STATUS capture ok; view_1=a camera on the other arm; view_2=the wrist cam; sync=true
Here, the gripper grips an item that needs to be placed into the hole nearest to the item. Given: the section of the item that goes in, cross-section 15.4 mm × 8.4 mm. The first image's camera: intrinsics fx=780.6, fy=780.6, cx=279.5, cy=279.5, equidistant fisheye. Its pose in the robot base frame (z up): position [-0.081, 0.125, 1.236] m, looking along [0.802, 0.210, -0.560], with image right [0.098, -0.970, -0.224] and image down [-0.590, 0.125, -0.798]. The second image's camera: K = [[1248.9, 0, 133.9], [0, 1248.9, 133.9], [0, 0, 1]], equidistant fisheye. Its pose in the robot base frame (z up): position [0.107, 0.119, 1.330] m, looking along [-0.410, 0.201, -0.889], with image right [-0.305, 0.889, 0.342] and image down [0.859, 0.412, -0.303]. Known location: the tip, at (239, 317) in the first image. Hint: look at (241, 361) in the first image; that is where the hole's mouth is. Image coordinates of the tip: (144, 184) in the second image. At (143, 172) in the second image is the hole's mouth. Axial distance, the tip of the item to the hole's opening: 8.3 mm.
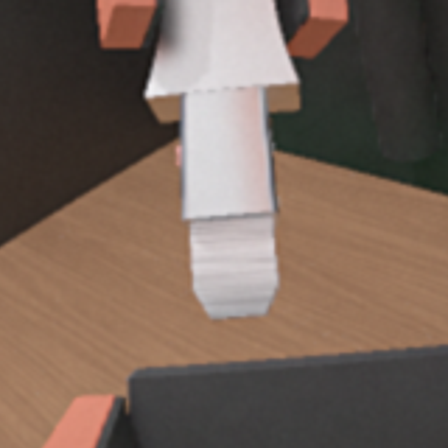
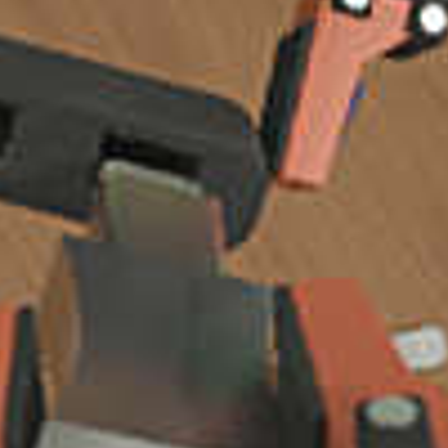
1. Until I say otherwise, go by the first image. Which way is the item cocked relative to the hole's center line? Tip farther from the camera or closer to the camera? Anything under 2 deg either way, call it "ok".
ok

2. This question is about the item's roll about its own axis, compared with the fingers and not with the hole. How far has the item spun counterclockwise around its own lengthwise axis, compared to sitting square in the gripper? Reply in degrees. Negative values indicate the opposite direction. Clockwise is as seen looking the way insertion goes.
-21
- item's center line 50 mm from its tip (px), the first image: (223, 69)
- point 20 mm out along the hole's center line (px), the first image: (233, 257)
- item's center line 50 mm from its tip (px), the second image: (156, 341)
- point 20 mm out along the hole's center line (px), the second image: (147, 221)
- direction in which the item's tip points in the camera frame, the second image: [-0.02, -0.35, 0.94]
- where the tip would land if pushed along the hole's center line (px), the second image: (143, 165)
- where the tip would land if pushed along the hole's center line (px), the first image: (242, 361)
